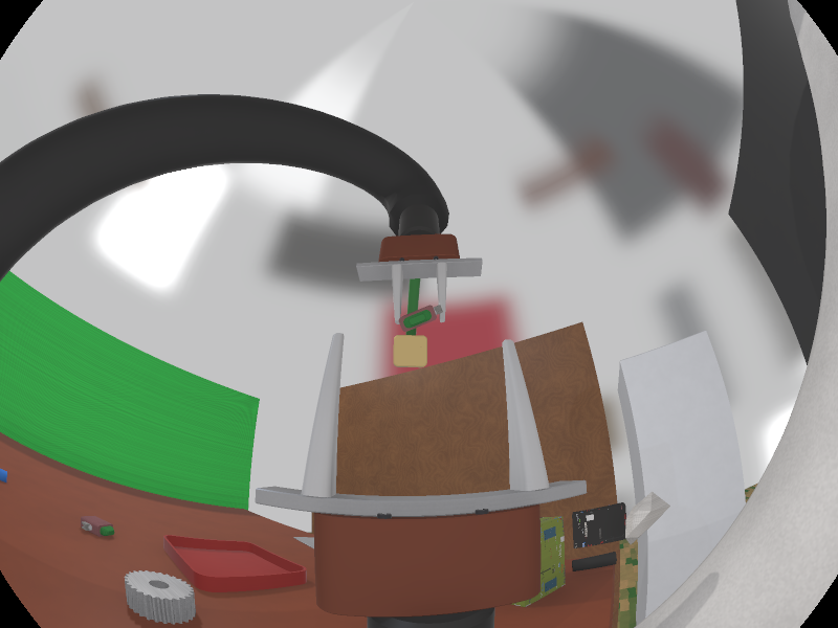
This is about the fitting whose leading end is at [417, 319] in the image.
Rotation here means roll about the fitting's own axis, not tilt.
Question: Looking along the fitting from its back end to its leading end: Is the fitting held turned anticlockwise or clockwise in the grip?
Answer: Clockwise
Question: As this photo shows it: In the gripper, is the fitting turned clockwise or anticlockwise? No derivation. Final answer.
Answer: Anticlockwise
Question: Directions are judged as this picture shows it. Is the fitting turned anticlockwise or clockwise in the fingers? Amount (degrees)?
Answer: Anticlockwise, 20 degrees
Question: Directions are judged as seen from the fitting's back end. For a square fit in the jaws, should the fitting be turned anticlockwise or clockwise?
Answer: Anticlockwise
